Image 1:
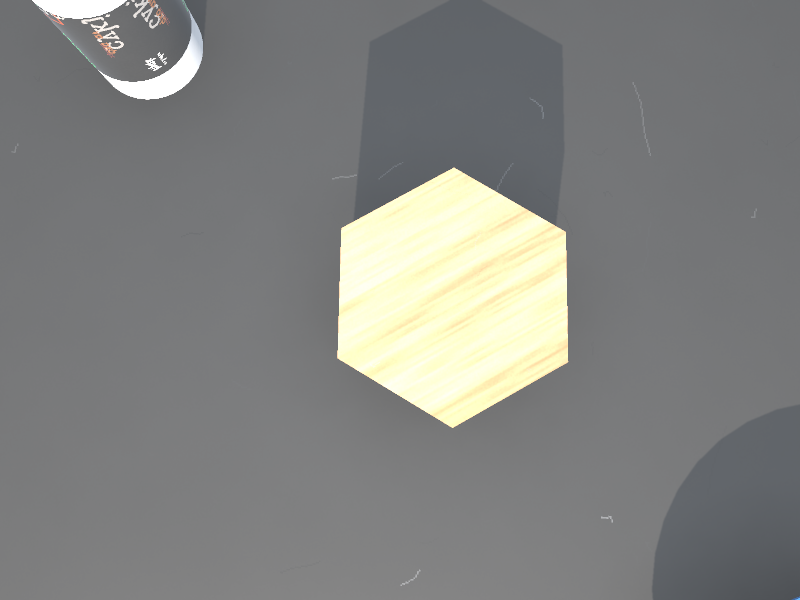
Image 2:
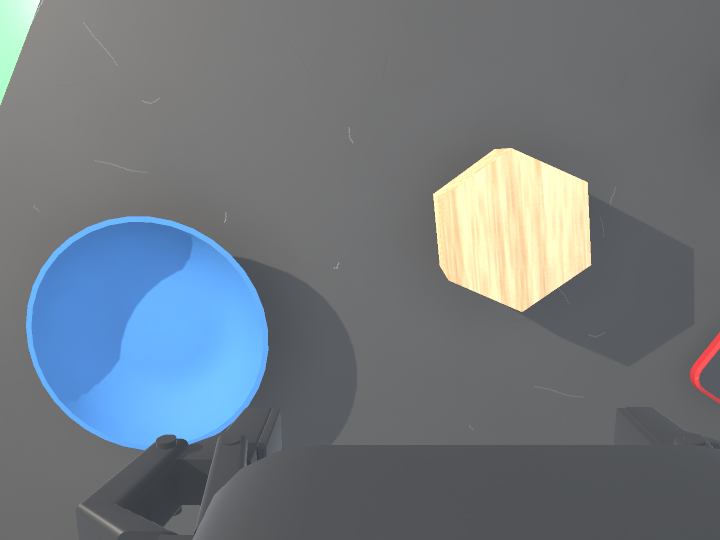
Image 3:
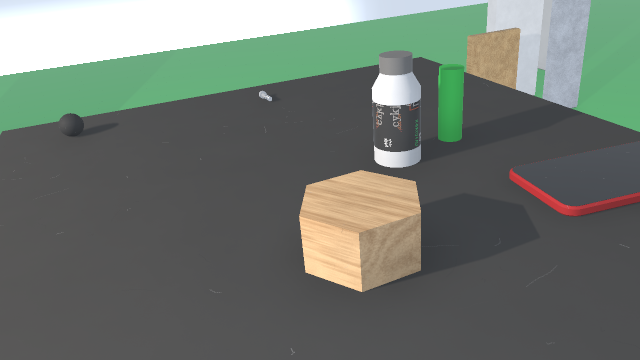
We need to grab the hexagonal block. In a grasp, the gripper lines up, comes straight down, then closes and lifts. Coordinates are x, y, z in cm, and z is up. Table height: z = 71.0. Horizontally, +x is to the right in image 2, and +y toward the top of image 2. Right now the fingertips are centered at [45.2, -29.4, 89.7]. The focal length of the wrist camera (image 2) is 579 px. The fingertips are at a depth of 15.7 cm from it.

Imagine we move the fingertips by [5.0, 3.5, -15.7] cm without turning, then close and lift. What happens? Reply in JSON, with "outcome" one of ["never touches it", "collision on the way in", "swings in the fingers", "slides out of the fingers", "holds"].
{"outcome": "holds"}

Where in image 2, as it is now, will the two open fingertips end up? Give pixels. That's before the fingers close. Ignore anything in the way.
[422, 231] and [595, 229]

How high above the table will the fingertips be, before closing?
2.9 cm

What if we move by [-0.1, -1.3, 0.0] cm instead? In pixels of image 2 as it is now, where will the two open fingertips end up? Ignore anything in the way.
[279, 471] and [607, 471]

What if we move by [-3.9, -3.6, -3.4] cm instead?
[187, 479] and [449, 479]

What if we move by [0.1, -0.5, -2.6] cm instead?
[297, 405] and [582, 405]

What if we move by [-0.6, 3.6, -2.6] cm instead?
[272, 278] and [569, 275]

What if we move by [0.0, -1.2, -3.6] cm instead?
[299, 411] and [567, 410]
